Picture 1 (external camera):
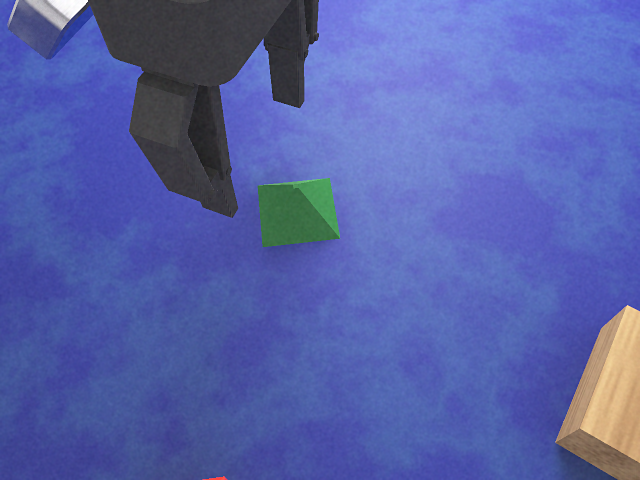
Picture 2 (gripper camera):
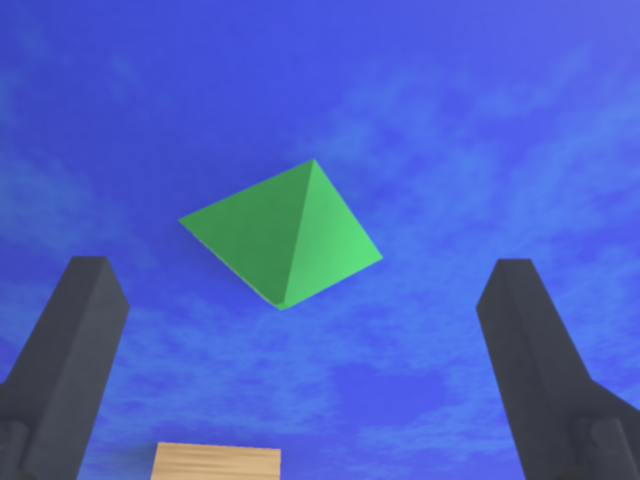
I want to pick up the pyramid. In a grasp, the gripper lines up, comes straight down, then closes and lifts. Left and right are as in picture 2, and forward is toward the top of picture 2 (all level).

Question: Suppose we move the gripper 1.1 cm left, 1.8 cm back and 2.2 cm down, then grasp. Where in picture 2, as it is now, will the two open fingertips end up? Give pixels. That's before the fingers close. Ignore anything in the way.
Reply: [122, 259] and [411, 260]

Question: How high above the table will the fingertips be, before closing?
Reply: 1.6 cm

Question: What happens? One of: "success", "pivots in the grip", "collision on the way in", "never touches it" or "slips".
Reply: slips
